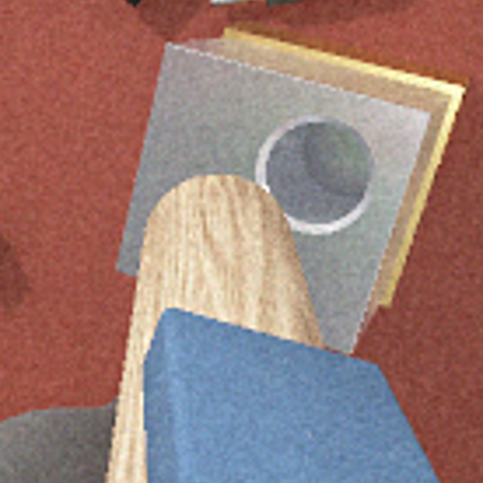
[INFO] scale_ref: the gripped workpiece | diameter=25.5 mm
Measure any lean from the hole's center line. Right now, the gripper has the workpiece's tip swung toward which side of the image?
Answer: Left
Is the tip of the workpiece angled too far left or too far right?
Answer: Too far left
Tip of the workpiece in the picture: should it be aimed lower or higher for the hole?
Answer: lower
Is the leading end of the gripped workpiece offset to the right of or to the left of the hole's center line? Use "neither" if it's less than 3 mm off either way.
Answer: neither
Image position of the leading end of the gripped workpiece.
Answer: [217, 245]
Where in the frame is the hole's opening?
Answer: [314, 175]
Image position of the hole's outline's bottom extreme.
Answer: [310, 225]
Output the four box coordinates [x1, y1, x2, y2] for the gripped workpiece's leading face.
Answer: [144, 174, 291, 311]
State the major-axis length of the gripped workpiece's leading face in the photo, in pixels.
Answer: 148 px
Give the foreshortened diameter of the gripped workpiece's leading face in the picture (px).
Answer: 137 px
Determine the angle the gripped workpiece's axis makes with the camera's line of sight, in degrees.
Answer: 20°
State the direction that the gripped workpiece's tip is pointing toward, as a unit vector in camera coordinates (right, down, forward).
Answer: [0.10, -0.36, 0.93]
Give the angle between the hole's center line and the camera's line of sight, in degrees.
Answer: 15°
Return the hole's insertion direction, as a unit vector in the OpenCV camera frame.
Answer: [0.43, -0.24, 0.87]
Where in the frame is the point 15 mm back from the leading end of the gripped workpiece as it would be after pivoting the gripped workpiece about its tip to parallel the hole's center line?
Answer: [187, 266]
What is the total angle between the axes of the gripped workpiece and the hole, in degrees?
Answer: 20°
